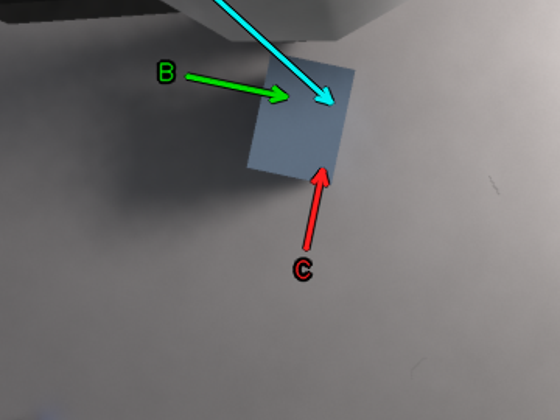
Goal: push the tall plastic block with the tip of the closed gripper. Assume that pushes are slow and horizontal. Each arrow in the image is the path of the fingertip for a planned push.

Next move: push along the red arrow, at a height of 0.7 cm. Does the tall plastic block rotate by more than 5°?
Yes.
